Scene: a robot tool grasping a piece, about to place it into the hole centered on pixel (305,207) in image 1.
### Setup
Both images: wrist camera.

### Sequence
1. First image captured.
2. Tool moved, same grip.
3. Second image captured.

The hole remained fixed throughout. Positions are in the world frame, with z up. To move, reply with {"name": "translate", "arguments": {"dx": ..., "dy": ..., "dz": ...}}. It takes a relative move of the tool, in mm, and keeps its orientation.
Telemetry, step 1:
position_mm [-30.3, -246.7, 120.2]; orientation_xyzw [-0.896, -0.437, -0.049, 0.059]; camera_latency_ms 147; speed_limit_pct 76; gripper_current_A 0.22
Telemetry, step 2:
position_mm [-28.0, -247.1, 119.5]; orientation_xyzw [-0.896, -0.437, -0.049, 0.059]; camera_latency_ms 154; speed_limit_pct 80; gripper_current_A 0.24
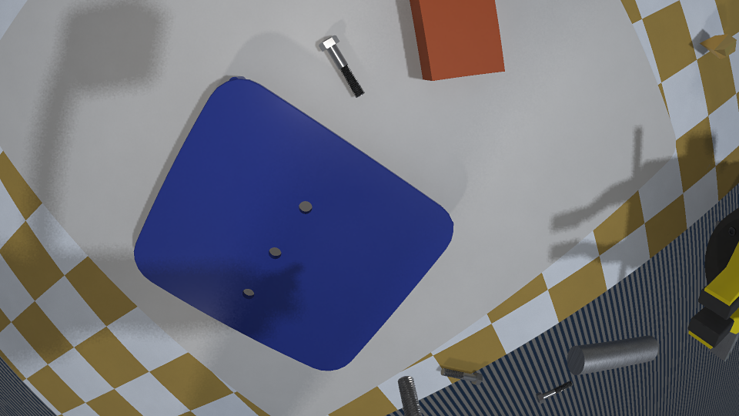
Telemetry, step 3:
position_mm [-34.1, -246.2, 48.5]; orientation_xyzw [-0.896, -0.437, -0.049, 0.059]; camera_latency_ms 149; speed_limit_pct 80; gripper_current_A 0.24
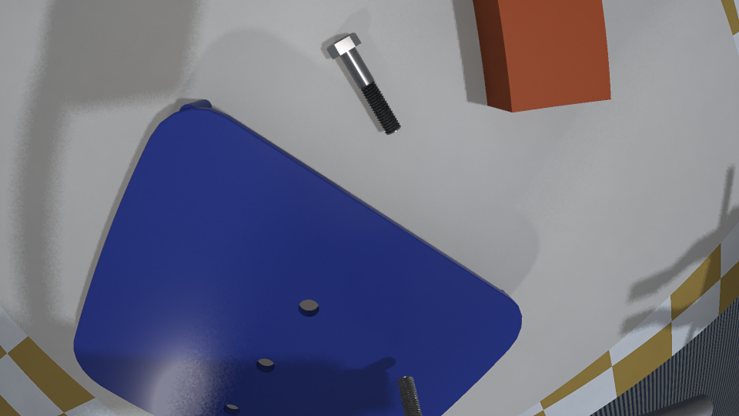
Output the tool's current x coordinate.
-34.1 mm

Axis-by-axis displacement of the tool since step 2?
[-6.1, 0.9, -71.0]
